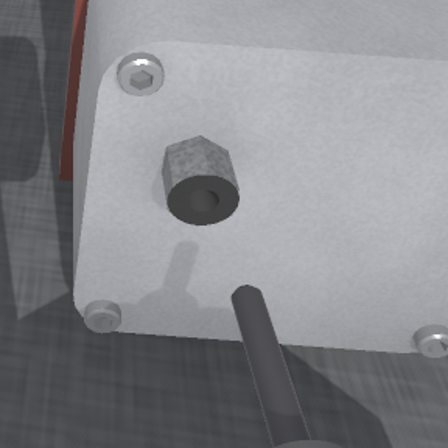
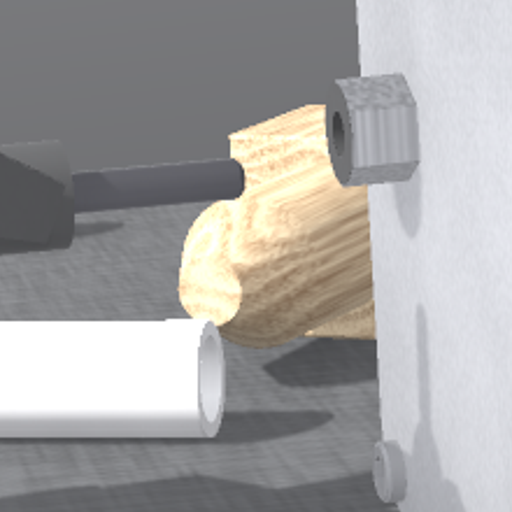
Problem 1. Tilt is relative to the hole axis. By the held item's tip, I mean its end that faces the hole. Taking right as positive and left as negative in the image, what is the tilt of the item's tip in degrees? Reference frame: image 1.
-3°
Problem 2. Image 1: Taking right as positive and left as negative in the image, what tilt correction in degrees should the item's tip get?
3°
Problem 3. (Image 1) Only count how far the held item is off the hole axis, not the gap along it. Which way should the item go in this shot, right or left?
It should go left.
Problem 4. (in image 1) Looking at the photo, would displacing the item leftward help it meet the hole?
Yes
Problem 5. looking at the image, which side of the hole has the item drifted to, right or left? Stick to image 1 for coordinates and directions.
right
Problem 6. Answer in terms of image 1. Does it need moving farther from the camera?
No.
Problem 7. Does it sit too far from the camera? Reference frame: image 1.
Yes.
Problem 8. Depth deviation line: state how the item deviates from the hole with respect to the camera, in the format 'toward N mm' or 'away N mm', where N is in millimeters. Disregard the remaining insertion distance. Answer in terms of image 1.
away 3.8 mm
